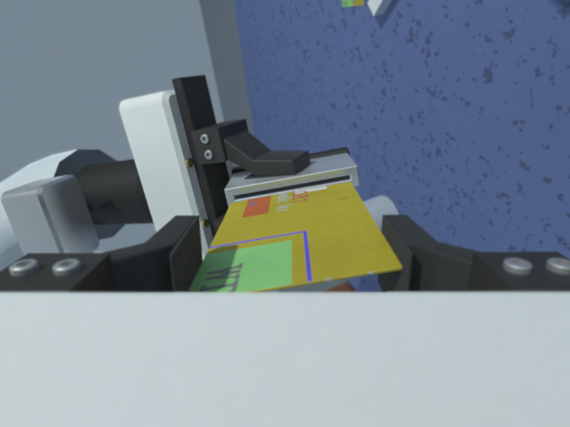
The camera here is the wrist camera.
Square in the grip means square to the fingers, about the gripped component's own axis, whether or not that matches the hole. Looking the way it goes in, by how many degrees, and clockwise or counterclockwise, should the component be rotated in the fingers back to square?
It should be rotated 10° clockwise back to square.
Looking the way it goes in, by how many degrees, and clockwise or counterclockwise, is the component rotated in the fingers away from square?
It's rotated 10° counterclockwise away from square.
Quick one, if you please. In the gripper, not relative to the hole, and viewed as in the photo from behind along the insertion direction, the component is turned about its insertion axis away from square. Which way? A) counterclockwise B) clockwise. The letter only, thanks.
A
